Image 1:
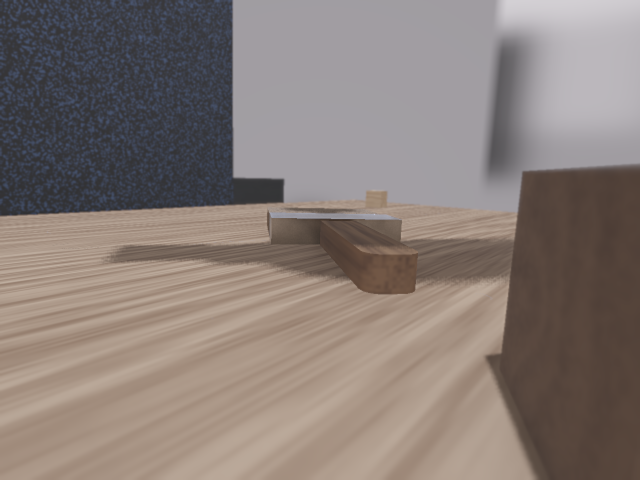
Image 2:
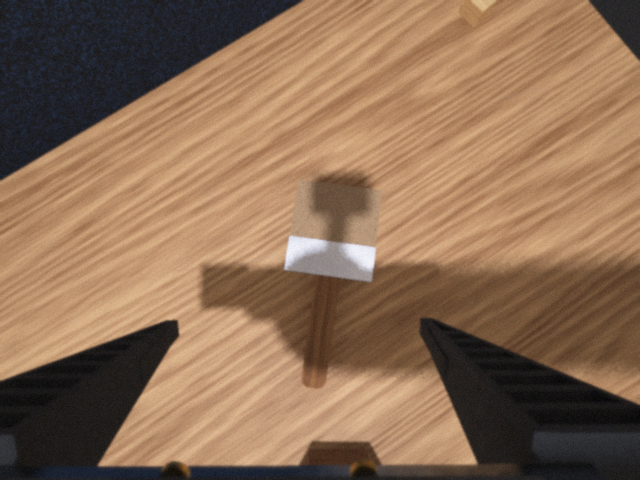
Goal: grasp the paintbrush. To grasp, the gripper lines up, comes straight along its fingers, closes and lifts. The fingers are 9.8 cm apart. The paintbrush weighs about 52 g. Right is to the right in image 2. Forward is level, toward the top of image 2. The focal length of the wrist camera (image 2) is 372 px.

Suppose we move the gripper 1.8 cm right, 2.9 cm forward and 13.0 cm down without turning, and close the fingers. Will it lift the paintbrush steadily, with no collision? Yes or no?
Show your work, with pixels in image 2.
Open fingertips: (270, 272) and (398, 271)
Their height above the table: 0.7 cm
Way in: clear.
The fingers overlap it by 0.7 cm from their tips.
Width at the pads: 6.6 cm
Once gripped, the pads press on it head-on.
Weight: about 52 g
Center of mass: (329, 260)
The pads can hold that.
Answer: Yes
